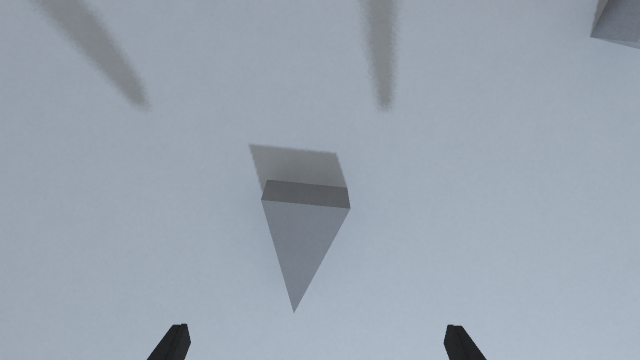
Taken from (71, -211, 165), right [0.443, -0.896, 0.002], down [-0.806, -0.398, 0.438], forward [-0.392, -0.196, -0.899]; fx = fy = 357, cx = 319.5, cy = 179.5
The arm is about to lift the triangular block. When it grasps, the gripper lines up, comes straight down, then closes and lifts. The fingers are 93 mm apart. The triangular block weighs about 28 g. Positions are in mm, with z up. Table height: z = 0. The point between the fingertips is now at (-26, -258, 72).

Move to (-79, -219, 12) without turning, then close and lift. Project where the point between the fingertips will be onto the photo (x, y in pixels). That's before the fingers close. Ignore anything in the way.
(211, 283)

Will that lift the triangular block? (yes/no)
no

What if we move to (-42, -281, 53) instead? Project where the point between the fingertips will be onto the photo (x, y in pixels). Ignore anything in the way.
(346, 336)

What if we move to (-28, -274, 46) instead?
(348, 297)

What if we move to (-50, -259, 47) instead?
(296, 321)

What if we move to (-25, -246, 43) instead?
(293, 268)

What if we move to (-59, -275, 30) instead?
(318, 317)
